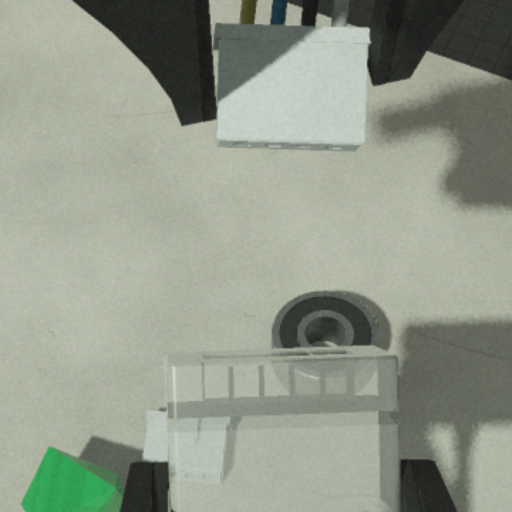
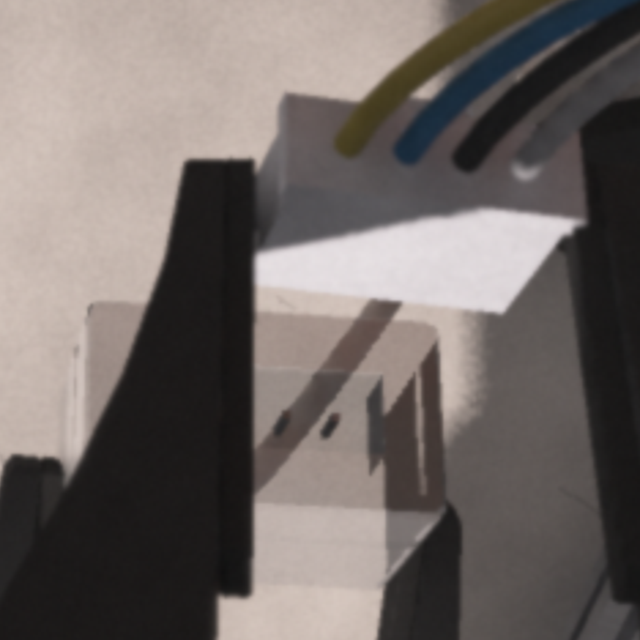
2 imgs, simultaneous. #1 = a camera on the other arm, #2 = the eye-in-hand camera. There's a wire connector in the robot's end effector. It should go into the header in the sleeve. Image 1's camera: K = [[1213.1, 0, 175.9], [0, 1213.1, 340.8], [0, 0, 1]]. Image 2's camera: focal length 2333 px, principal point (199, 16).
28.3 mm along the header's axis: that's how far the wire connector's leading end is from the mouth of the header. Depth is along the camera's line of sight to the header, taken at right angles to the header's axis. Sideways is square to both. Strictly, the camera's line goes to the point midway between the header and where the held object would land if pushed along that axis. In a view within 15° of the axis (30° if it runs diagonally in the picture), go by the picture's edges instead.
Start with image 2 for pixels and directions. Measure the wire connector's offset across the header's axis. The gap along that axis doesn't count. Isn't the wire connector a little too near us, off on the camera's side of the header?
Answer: No
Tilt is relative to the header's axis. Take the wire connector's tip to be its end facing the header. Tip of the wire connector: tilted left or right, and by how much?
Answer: Left by 2°
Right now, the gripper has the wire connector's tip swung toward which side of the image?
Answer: Left
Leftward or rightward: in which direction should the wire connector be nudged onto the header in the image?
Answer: Leftward
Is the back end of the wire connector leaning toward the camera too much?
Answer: No
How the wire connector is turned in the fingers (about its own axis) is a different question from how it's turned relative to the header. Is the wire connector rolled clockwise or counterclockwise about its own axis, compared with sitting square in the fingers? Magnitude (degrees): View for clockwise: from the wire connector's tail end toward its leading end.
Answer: counterclockwise, 1°
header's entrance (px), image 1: (276, 353)
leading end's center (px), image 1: (288, 146)
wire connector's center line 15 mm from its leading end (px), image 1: (291, 36)
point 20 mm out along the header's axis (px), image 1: (271, 207)
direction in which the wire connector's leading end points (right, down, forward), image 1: [-0.03, 1.00, 0.00]
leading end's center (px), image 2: (371, 259)
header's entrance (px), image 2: (266, 406)
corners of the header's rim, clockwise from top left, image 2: (147, 358), (382, 373), (385, 454), (145, 440)
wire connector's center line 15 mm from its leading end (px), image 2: (433, 160)
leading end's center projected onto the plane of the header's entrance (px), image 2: (296, 391)
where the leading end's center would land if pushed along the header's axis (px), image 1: (293, 352)
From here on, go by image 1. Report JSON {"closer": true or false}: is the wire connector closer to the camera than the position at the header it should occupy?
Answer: {"closer": false}
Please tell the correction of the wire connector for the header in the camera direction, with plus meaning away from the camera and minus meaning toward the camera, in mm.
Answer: -1.8 mm
